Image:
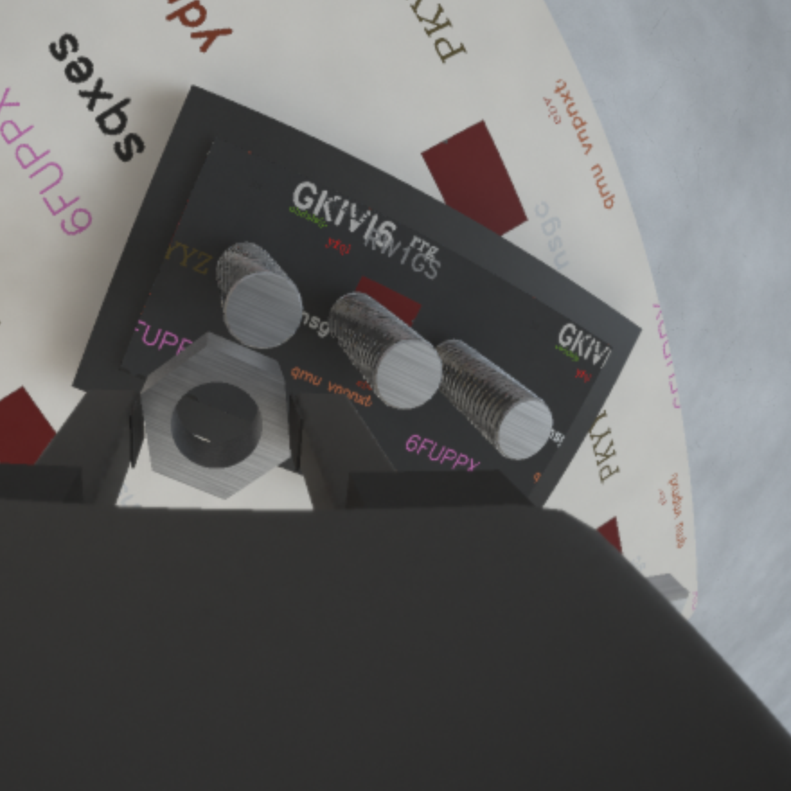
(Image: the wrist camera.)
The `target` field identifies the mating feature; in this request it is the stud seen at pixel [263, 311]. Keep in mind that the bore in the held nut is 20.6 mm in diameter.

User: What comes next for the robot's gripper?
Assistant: Swing the held nut's tail end 4 degrees away from the camera, pivoting on its leading end. Shift the held nut 16 mm right and 20 mm towards the camera. Then guide it straight on.
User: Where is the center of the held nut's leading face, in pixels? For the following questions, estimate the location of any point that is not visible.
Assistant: (216, 403)
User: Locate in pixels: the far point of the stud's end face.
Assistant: (270, 346)
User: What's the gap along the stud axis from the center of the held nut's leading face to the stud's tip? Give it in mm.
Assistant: Hard to tell from nearly end-on: about 0 to 6 mm. A side view would help.
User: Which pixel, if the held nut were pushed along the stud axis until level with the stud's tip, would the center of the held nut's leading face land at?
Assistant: (216, 401)
